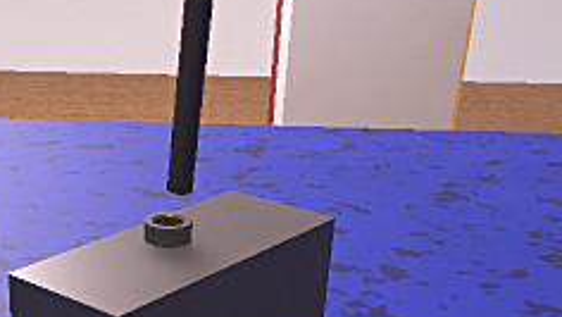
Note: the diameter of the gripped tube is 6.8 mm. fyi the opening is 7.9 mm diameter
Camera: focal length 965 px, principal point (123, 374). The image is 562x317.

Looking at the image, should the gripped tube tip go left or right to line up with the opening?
left

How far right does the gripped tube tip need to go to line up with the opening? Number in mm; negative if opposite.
-2.6

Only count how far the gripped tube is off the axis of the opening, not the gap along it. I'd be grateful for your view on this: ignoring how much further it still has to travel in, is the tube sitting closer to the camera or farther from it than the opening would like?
farther

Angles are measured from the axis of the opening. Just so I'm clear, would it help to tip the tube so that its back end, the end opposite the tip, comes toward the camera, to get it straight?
No

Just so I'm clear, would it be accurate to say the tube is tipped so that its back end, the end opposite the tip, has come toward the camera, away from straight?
Yes

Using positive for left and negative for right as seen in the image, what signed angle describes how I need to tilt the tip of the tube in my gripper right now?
-3.4°

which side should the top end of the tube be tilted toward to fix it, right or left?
left

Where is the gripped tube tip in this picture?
(179, 189)

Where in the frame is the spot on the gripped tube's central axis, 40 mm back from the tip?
(195, 31)

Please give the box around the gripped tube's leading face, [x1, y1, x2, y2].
[166, 184, 192, 195]

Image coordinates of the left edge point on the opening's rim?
(152, 219)

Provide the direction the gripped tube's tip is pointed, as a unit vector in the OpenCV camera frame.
[-0.06, 0.82, 0.57]

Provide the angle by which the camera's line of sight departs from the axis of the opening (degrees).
70.6°

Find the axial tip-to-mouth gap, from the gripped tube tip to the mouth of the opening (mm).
5.9 mm

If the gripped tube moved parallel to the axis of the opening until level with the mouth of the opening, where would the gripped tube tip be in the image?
(178, 211)

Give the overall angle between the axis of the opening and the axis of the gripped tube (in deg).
6.9°
